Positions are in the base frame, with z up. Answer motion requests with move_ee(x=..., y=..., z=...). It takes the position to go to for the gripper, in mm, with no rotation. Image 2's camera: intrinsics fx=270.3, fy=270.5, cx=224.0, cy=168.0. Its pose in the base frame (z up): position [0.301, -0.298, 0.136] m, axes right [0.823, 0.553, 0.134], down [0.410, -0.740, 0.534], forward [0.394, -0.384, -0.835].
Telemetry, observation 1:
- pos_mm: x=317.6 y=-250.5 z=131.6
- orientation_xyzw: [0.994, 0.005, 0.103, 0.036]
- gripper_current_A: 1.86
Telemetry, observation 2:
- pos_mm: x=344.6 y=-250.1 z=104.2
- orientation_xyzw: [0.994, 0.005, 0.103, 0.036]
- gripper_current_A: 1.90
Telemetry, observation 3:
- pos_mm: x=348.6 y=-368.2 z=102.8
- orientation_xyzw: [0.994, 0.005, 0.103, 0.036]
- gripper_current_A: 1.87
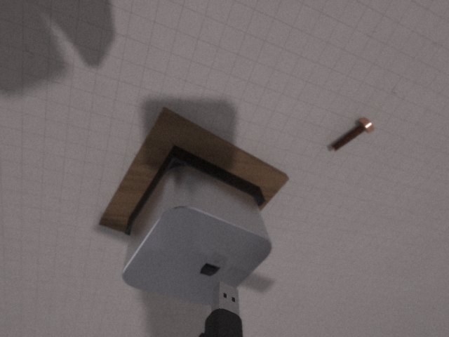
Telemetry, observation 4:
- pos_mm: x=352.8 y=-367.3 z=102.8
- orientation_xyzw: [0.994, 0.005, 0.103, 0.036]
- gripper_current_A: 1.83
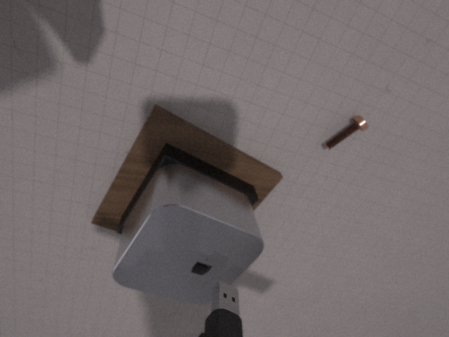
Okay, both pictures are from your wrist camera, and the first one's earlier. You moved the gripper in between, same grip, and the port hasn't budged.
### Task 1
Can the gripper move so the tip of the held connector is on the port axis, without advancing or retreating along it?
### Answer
move_ee(x=356.9, y=-387.2, z=102.8)
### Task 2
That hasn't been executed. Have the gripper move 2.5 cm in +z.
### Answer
move_ee(x=352.8, y=-367.3, z=127.8)
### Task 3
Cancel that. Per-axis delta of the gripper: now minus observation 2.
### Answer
x=8.2 y=-117.2 z=-1.4
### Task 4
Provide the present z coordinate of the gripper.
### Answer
102.8 mm
